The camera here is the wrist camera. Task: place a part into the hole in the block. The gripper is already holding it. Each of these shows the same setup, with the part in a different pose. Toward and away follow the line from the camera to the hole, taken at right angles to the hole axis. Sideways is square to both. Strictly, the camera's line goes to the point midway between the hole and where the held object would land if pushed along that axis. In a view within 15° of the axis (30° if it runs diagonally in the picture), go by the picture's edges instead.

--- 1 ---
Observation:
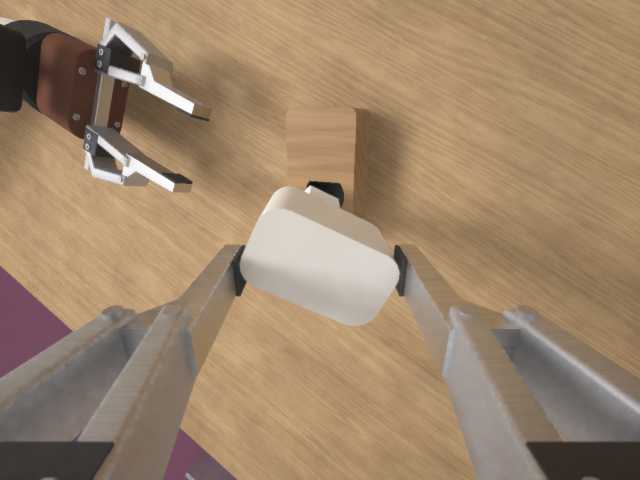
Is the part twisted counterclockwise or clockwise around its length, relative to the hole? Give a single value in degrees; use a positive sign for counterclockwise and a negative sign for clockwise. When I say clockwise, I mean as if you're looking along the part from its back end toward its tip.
-26
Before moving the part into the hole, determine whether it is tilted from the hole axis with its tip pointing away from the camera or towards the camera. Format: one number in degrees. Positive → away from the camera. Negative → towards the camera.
20
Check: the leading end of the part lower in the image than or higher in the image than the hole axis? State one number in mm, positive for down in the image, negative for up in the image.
2.3

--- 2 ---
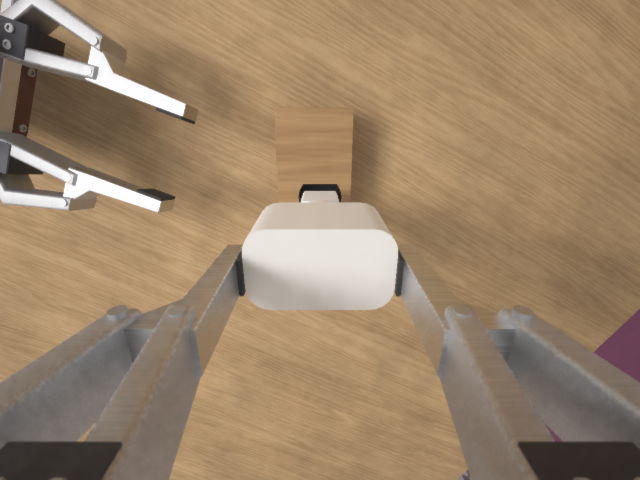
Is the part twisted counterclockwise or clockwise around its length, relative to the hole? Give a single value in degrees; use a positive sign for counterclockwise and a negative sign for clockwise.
0
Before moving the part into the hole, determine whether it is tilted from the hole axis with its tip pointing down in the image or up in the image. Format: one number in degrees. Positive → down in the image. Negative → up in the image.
0
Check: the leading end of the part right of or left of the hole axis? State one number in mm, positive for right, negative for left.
0.0

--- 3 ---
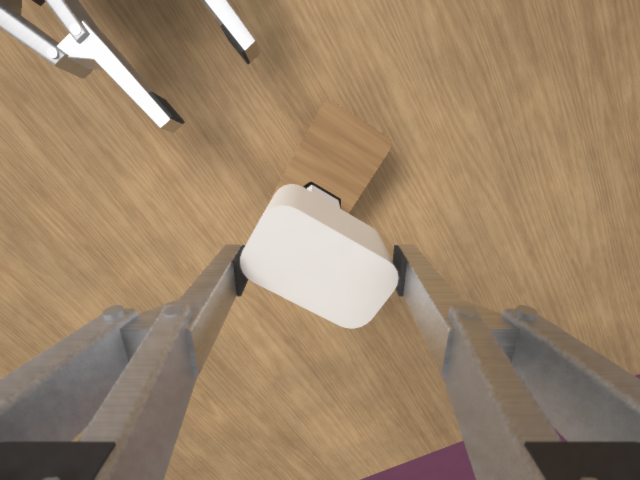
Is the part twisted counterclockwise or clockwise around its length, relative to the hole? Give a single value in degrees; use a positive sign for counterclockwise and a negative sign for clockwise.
0
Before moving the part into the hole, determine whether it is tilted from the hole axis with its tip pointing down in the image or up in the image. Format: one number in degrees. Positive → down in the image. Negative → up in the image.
0
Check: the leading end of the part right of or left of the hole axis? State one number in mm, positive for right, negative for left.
0.7
